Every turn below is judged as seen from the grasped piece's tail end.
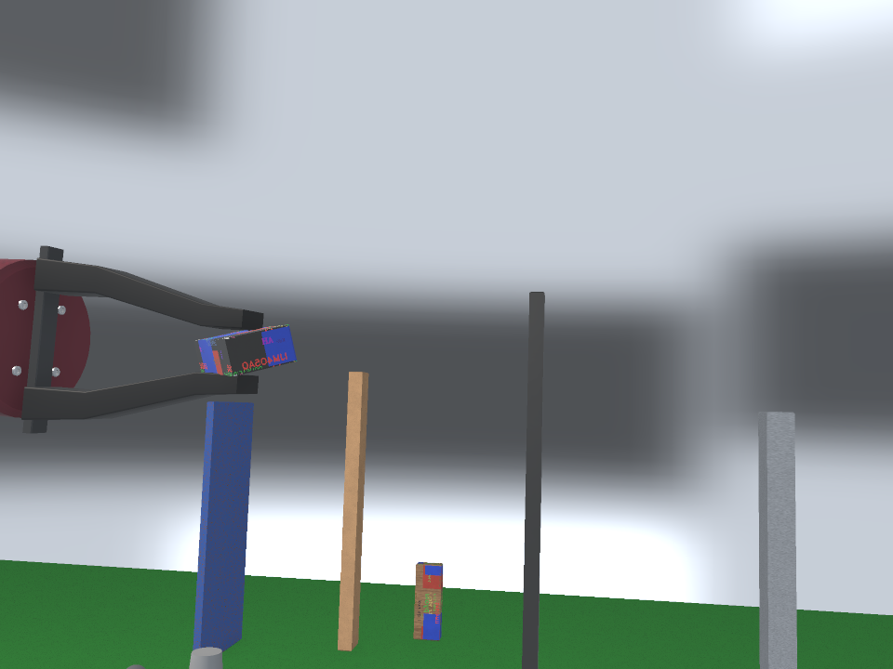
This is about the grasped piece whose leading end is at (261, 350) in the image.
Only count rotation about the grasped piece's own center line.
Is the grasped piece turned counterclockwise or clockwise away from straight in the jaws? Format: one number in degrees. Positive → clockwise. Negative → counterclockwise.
17
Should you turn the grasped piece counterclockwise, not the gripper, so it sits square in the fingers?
yes
